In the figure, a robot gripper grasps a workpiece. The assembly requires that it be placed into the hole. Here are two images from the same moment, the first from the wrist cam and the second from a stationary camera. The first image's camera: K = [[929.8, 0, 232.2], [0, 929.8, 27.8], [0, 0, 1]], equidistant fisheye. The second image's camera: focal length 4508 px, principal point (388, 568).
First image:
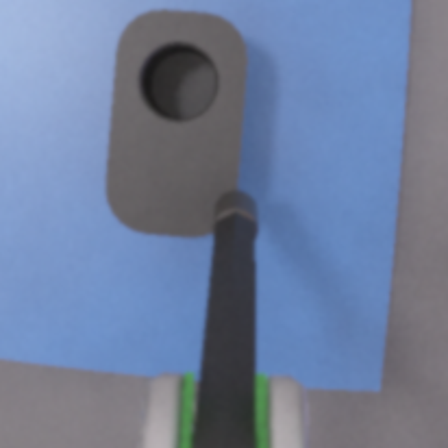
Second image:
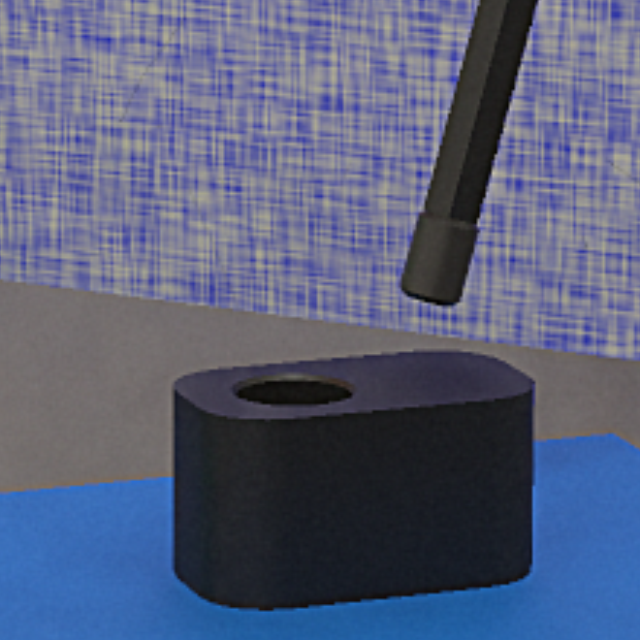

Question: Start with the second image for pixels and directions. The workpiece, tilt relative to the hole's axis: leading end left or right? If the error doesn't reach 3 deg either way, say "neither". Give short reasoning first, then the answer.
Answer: Leading end at (427, 299)
30 mm back along its center line: (479, 107)
If it were straight, that would be at (430, 104)
The difference has a component of 50.3 px right
At about 6.69 px/mm, that's 50.3 / 6.69 = 7.5 mm
Its rear end leans asin(7.5 / 30) = 14° that way, so its leading end points left
=> left
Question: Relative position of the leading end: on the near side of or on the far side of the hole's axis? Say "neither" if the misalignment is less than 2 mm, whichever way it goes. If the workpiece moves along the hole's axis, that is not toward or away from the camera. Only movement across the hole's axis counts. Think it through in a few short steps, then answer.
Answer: Leading end at (427, 299), hole at (293, 389)
Gap along the axis ≈ 7.8 mm
Pushed straight in, it lands at (427, 350)
Its miss has a component of 40.7 px to the far side
Scale that way ≈ 1.68 px/mm
Offset = 40.7 / 1.68 = 24.2 mm
=> far side
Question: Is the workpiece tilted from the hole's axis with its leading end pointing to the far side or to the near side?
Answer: near side
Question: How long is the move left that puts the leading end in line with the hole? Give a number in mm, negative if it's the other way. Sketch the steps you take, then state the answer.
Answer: Leading end at (427, 299), hole at (293, 389)
Gap along the axis ≈ 7.8 mm
Pushed straight in, it lands at (427, 350)
Its miss has a component of 133.1 px right
Scale that way ≈ 6.71 px/mm
Offset = 133.1 / 6.71 = 19.8 mm
=> 19.8
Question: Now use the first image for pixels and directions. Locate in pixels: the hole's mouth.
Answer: (178, 81)
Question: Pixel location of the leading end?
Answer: (236, 209)
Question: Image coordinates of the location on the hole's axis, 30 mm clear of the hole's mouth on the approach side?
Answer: (168, 76)
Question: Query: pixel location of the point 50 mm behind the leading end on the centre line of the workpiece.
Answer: (231, 315)
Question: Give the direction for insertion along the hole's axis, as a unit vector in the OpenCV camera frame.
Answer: [0.01, 0.10, 1.00]
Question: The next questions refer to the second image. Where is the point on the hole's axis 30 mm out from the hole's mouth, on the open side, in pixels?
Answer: (294, 188)
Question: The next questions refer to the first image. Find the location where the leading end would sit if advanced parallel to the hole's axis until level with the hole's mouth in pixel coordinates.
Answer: (236, 205)
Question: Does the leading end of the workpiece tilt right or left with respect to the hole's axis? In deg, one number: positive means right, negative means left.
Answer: 1
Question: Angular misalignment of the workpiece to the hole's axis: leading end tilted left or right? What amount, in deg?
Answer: right, 1 deg
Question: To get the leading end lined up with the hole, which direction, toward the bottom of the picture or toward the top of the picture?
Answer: up
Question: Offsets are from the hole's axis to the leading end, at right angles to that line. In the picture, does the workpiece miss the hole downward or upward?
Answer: It misses downward in the picture.
